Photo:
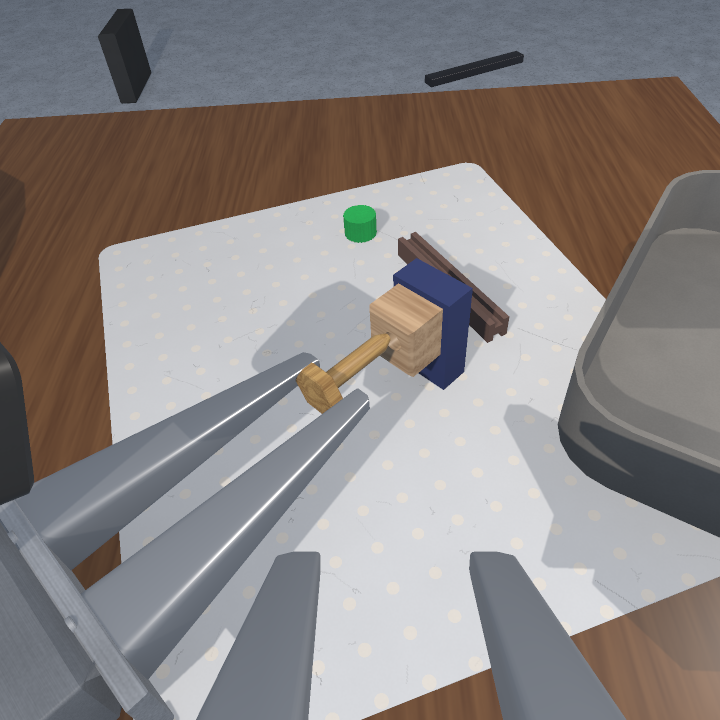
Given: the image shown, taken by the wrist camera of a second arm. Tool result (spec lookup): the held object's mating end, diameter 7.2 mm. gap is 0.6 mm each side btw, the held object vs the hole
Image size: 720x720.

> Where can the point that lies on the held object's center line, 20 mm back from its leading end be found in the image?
(348, 367)

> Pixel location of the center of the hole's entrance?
(392, 341)

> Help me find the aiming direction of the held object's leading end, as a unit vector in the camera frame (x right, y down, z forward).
[0.70, -0.55, 0.45]

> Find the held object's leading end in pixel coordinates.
(387, 337)

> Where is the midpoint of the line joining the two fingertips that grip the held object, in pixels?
(338, 377)

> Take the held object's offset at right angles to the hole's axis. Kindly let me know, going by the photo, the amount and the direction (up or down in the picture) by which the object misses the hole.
Up, 2.5 mm

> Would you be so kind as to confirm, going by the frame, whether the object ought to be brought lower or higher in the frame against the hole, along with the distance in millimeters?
Lower, 2.5 mm

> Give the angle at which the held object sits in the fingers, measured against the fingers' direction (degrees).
0

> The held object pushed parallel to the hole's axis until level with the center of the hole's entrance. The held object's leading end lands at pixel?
(392, 333)

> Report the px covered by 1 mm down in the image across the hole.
2.6

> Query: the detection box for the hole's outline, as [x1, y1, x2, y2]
[384, 332, 400, 351]

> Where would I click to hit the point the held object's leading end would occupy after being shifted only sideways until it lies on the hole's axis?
(387, 345)

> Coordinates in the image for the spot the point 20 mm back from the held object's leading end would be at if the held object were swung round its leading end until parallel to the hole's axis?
(348, 367)

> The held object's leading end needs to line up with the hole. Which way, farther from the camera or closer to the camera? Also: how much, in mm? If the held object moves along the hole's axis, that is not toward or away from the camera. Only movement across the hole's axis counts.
3.9 mm farther

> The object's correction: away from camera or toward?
Away from the camera.
